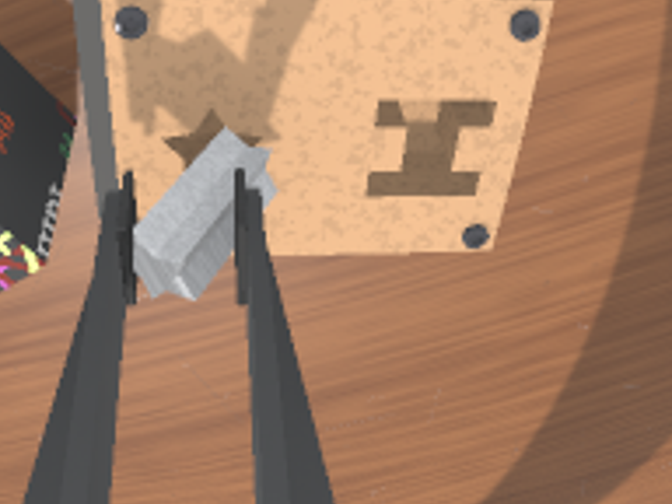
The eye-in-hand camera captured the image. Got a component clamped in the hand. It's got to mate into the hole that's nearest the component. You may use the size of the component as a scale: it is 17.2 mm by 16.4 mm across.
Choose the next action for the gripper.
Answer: Tilt the component's rear end 30 degrees right and 2 degrees closer to the camera, pivoting on its tip. Twist it 27 degrees clockwise, as seen from its rear end. Move the component 6.8 mm left and 1.6 mm farther from the camera. Then slide it straight in.

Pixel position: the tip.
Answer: (245,161)

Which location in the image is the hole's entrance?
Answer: (212,152)

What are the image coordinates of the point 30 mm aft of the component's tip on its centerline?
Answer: (167,255)

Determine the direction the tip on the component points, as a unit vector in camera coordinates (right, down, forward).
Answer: [0.49, -0.59, 0.64]

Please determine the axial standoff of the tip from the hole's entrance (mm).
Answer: 5.6 mm

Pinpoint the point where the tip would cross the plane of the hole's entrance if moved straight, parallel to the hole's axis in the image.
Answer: (244,144)
